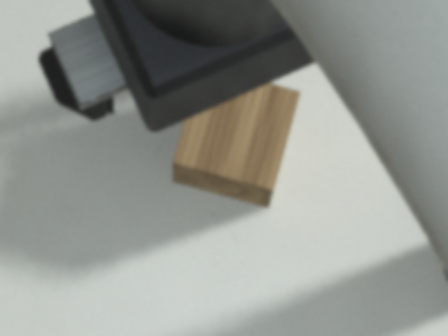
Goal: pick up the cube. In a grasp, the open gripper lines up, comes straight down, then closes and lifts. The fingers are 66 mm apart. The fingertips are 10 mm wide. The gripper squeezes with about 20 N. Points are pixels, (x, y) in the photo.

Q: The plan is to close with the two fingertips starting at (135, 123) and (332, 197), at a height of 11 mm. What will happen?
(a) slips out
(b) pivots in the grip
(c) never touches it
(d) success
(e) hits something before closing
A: d
